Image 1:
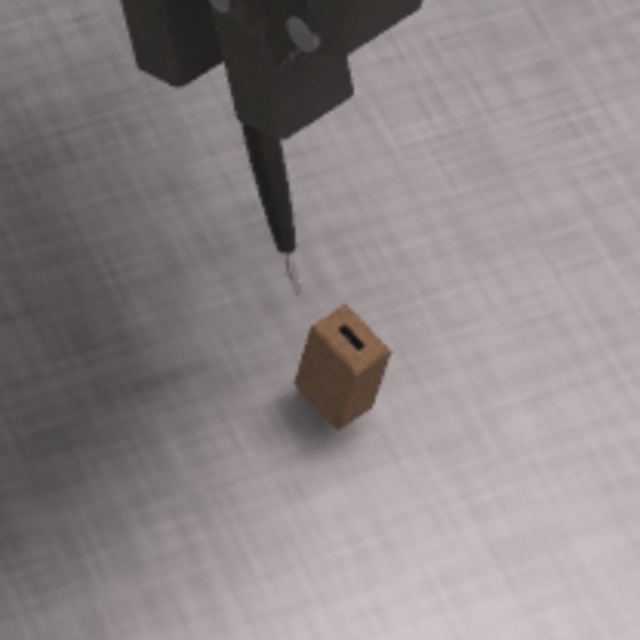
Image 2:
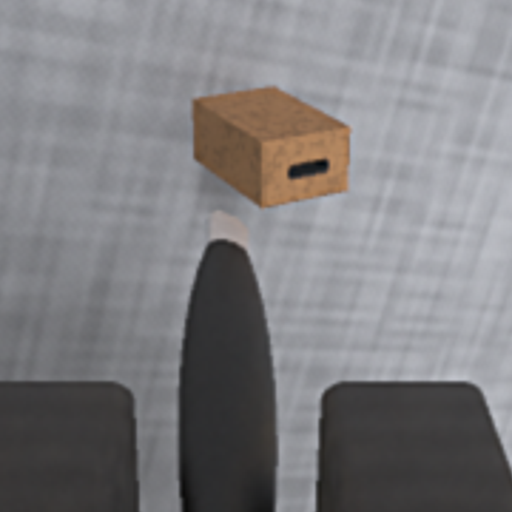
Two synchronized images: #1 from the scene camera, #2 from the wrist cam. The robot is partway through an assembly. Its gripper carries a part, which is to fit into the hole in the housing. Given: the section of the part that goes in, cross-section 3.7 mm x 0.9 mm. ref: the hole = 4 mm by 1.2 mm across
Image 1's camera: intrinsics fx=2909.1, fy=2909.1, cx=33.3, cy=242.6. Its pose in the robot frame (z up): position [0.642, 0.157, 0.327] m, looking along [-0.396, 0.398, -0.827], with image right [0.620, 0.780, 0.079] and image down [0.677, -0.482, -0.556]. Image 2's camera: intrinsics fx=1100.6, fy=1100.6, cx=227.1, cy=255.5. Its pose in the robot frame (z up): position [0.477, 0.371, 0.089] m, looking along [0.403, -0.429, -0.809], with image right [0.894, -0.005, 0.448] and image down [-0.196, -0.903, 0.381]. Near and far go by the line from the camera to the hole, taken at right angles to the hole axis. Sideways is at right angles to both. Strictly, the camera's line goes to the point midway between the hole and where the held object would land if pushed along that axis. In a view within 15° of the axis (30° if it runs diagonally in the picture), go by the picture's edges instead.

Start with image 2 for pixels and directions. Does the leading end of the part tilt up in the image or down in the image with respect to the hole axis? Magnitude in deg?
Up, 18 degrees

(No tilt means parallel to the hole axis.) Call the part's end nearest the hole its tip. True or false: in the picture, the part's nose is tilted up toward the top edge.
True

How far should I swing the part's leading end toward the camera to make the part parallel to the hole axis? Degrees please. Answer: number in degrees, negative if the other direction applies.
20

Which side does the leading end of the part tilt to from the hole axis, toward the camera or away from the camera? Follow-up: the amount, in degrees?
Away, 20 degrees

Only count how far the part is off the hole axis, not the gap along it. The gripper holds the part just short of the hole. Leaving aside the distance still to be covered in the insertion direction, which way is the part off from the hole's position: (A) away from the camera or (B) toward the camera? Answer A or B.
B

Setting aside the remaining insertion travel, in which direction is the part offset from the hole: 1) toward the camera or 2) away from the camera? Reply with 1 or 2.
1

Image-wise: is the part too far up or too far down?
Too far down

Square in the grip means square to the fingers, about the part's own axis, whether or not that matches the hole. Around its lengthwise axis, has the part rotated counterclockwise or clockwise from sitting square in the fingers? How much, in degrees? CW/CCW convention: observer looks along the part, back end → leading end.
Clockwise, 27 degrees

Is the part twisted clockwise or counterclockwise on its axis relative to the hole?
Clockwise

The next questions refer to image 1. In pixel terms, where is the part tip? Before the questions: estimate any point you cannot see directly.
(296, 290)

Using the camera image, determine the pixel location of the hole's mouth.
(351, 337)

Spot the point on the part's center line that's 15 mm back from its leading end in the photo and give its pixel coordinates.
(275, 198)

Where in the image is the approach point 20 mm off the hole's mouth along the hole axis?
(378, 252)

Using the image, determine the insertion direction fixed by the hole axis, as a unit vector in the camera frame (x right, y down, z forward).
[-0.08, 0.56, 0.83]

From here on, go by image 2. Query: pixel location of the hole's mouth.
(308, 169)

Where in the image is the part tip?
(227, 216)

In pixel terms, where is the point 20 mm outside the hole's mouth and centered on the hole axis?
(443, 253)

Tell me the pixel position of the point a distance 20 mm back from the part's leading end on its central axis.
(227, 335)

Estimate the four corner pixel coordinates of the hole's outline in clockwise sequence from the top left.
(289, 166), (328, 159), (327, 171), (289, 179)

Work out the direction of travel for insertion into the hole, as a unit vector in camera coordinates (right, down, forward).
[-0.45, -0.38, 0.81]

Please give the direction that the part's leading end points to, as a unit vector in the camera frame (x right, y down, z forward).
[0.00, -0.45, 0.89]

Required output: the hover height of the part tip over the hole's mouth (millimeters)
1.9 mm

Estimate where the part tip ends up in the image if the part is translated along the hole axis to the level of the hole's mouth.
(218, 209)

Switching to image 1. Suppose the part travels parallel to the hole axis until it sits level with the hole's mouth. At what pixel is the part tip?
(293, 297)

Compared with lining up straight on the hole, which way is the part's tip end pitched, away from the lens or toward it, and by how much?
Toward the lens, 15°

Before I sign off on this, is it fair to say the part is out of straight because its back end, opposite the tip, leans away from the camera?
Yes
